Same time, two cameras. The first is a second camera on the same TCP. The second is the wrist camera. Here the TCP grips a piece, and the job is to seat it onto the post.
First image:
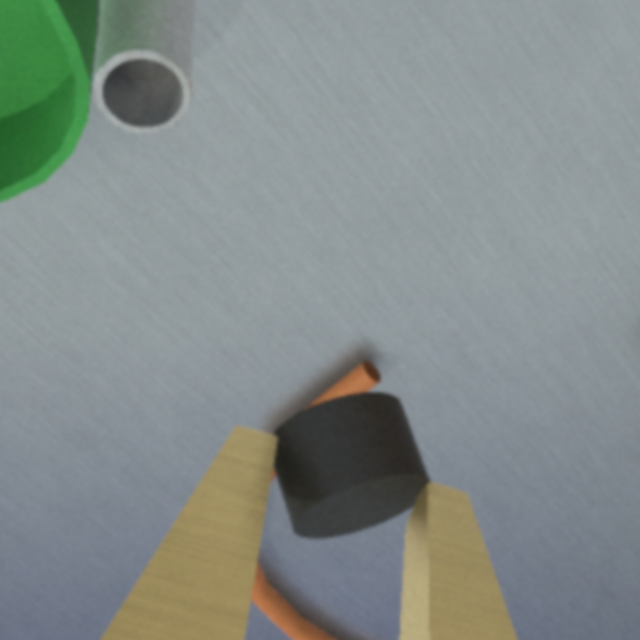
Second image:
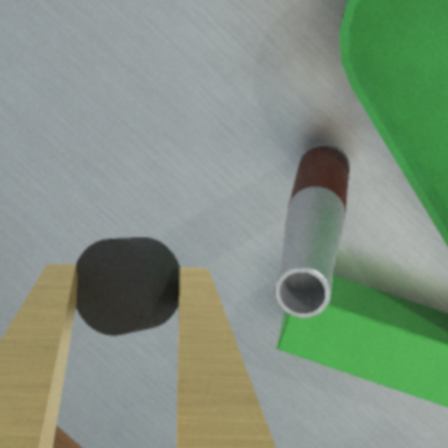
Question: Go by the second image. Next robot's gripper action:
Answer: Swing the piece's tail end 23° right and 13° away from the camera, pivoting on its leading end. Shift the piece 33 mm right and 10 mm away from the camera. Then push it straight on.
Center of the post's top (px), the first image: x=143, y=93
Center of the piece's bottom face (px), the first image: x=334, y=424
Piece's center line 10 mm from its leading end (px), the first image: x=358, y=494
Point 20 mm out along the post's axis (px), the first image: x=138, y=176
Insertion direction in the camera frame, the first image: [-0.12, -0.64, 0.75]
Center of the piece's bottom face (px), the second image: x=143, y=282
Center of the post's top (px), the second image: x=302, y=293
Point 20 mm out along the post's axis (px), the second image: x=295, y=331
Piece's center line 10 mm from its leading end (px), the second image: x=116, y=286
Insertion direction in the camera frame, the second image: [0.18, -0.31, 0.93]
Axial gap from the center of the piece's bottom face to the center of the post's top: 41 mm
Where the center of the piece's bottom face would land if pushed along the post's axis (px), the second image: x=182, y=212
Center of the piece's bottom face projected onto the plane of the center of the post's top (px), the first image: x=315, y=236
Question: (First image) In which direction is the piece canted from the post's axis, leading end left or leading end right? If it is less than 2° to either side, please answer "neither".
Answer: Left
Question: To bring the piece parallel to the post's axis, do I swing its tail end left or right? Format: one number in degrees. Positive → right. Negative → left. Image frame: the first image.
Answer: -14
